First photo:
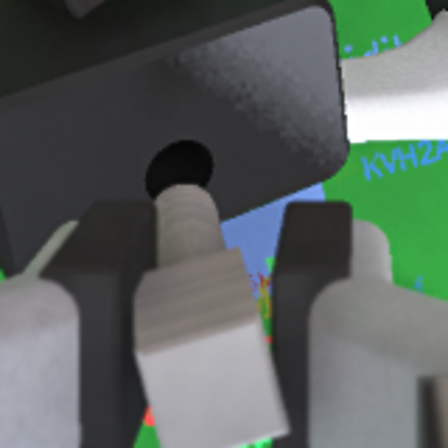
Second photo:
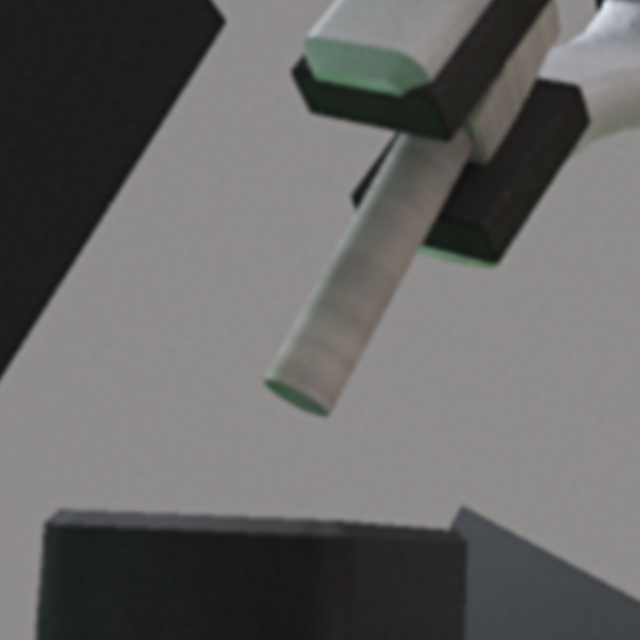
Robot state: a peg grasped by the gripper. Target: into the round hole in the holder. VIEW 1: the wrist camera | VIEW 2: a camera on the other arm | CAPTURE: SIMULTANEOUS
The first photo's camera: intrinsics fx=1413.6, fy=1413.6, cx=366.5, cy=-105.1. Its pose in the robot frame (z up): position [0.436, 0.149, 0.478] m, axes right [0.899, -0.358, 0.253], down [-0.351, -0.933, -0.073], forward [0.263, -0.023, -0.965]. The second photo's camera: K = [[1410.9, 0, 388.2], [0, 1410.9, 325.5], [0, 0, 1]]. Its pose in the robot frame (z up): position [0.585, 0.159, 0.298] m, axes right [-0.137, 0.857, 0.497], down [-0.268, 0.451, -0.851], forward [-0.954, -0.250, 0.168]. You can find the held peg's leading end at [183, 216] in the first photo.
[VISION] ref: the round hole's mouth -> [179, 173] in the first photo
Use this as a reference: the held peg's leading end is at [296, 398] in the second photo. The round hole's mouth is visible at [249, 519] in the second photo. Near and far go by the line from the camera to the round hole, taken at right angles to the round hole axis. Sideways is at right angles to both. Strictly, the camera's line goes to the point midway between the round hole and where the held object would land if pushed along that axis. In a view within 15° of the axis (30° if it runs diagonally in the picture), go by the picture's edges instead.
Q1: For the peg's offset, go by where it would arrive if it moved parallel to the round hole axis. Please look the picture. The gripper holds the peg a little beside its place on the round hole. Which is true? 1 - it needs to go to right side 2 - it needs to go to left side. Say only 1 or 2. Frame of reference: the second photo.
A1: 2
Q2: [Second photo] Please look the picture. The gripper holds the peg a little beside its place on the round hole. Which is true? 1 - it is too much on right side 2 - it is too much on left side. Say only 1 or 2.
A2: 1
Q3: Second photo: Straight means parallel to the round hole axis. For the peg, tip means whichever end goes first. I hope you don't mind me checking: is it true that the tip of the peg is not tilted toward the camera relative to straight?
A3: No
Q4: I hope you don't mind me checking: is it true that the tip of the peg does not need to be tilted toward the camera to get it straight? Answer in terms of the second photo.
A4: Yes
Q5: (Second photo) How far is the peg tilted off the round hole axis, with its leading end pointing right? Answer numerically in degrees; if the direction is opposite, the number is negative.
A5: -25
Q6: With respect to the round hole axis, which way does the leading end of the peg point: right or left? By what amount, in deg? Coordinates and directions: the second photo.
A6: Left, 25°
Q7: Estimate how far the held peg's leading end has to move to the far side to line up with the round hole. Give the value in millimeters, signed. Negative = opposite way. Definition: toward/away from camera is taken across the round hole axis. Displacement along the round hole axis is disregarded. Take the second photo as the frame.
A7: -3
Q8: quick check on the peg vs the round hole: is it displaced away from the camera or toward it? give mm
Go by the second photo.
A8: away from the camera, 3 mm
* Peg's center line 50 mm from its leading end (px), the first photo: [210, 375]
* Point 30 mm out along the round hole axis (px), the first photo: [285, 303]
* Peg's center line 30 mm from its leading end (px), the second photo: [425, 160]
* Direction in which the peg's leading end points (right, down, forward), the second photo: [-0.45, 0.84, -0.30]
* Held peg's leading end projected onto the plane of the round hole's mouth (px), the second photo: [289, 521]
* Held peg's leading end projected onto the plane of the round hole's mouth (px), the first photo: [144, 166]
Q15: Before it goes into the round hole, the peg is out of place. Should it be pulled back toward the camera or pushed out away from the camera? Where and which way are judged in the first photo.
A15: Pushed out
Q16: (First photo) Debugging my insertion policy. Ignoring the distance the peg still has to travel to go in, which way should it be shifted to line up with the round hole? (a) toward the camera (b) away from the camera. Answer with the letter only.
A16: b
